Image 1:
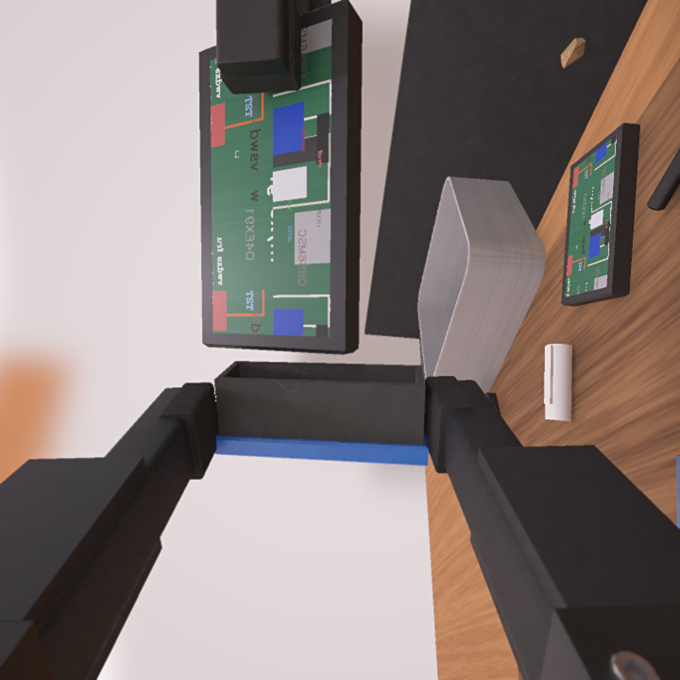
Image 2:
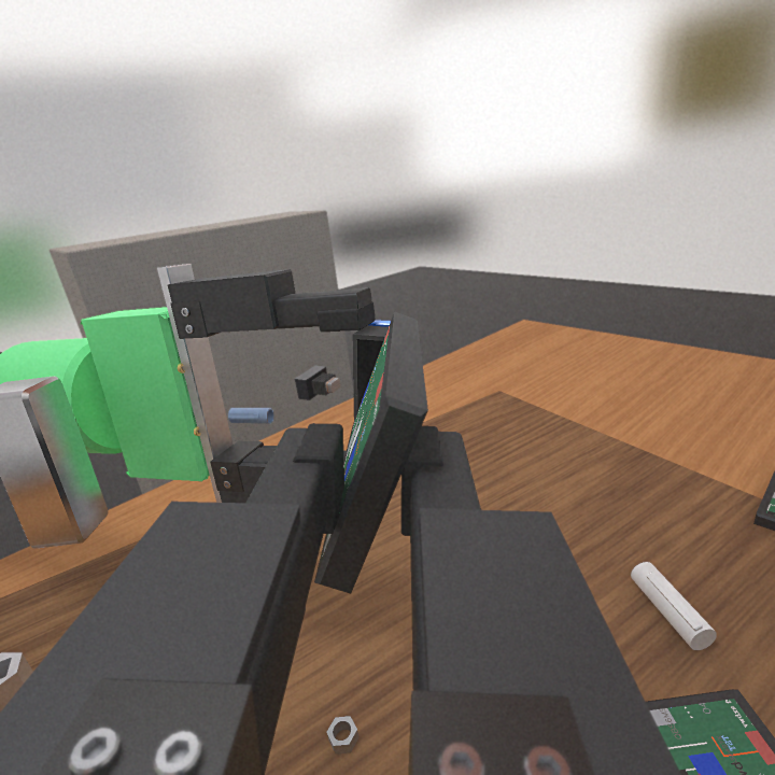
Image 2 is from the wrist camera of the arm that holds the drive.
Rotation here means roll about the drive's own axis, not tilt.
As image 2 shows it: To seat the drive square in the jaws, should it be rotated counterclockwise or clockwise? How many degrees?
counterclockwise, 19 degrees
